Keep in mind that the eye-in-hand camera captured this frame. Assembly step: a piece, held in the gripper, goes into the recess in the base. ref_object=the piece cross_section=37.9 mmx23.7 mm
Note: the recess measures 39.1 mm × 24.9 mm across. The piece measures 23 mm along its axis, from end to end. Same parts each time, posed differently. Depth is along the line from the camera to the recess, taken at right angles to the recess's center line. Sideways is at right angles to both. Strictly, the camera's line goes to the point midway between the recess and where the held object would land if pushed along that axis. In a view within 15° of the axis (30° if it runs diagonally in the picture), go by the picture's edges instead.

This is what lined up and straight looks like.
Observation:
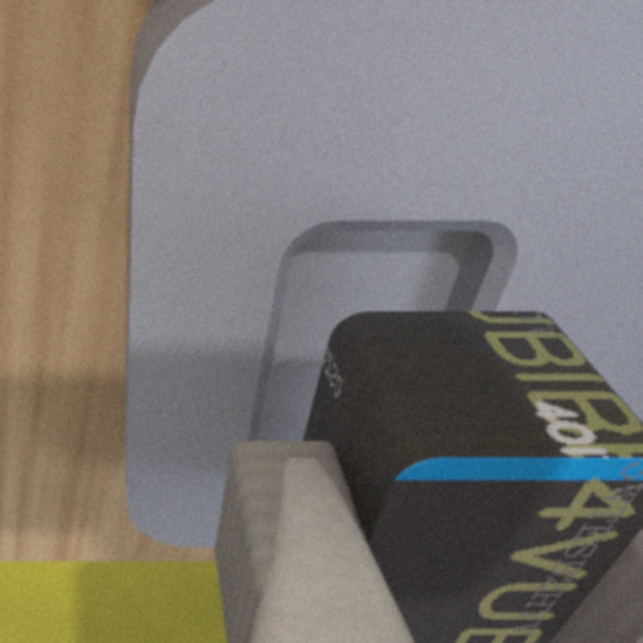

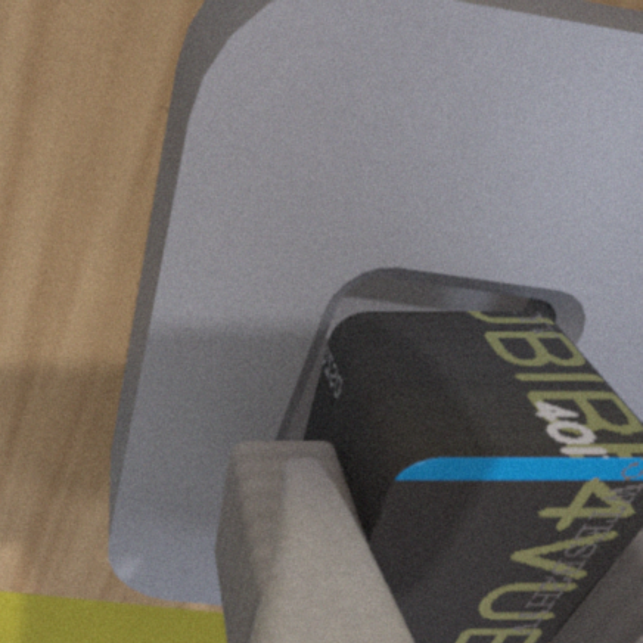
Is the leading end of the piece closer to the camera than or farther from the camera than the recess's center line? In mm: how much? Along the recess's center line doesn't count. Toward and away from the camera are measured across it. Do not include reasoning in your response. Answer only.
0.0 mm

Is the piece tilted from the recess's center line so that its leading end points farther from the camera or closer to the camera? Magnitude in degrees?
1° closer

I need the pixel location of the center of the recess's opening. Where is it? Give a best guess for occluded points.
[390, 443]

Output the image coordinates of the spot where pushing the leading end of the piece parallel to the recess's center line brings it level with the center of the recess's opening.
[391, 442]

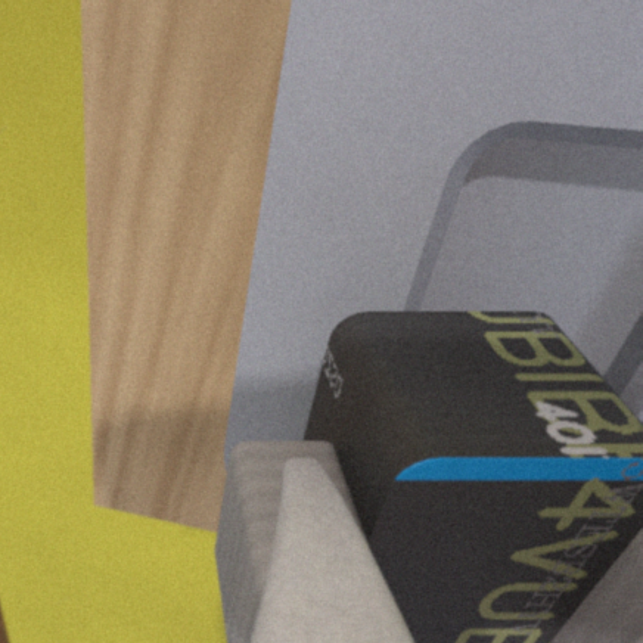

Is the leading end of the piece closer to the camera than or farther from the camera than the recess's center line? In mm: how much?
8.0 mm farther

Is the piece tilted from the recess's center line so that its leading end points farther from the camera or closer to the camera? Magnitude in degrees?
7° closer

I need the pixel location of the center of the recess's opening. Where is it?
[531, 341]

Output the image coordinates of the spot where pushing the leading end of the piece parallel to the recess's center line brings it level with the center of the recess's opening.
[397, 415]

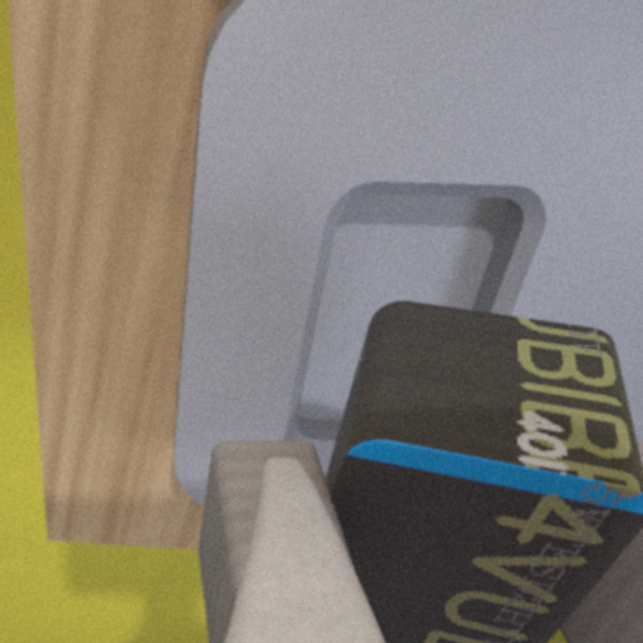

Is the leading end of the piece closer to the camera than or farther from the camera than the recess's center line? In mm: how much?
1.1 mm farther

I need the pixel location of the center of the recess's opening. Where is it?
[400, 339]

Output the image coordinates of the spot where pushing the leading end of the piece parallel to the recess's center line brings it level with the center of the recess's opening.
[388, 353]

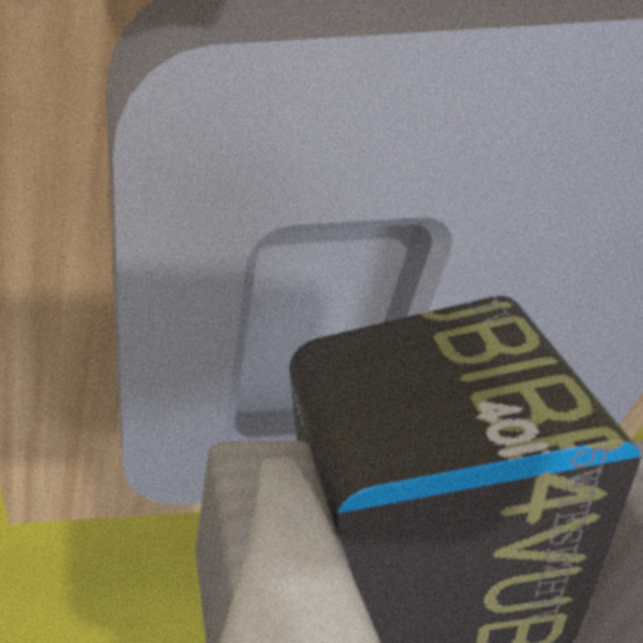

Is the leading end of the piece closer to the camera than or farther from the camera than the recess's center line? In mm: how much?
6.6 mm closer

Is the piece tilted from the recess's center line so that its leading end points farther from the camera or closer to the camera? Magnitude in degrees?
6° farther

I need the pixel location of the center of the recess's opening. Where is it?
[324, 353]

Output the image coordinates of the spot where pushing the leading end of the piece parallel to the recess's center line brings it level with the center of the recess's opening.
[336, 311]

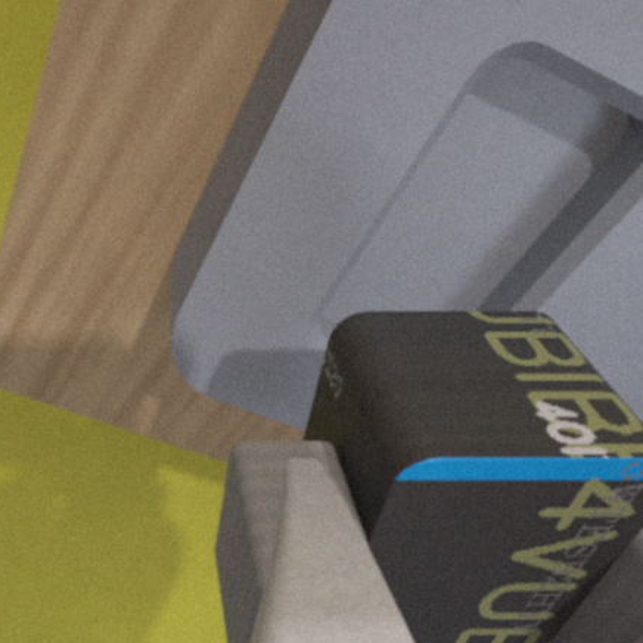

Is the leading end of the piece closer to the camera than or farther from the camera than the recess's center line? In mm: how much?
3.3 mm farther

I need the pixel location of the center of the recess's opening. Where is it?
[471, 251]

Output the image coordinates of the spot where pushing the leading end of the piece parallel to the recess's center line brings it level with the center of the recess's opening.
[356, 334]

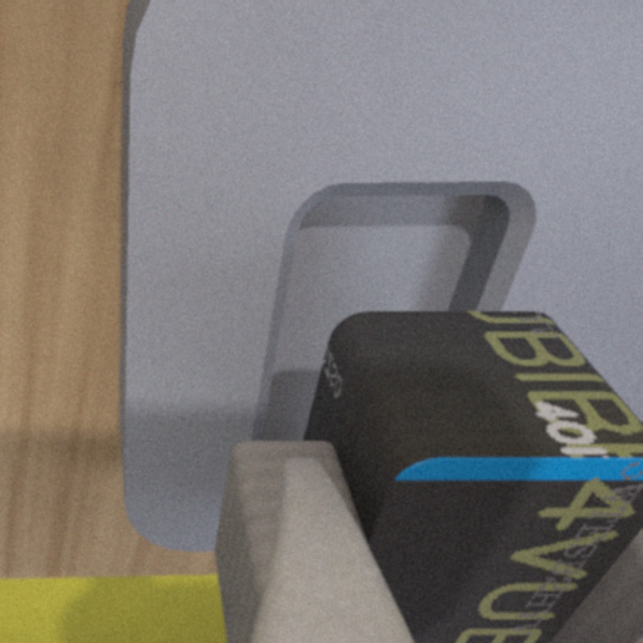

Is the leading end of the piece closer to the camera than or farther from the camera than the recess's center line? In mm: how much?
4.5 mm farther

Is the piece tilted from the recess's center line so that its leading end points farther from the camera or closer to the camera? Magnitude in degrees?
2° closer

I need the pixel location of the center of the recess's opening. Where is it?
[373, 358]

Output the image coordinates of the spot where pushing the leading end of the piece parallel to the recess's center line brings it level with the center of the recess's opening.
[364, 395]
